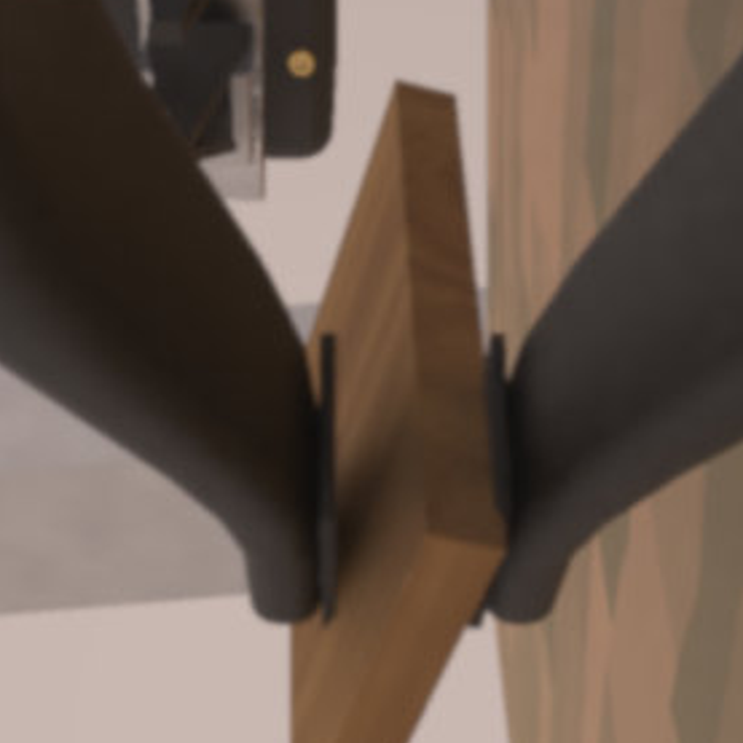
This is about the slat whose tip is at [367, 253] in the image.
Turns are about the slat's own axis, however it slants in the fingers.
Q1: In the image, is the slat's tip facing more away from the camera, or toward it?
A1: Away

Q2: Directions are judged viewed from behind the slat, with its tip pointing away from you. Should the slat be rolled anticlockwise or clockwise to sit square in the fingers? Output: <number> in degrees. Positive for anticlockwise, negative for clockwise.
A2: +15.9

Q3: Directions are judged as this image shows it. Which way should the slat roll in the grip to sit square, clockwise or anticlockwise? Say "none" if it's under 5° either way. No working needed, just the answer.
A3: Anticlockwise
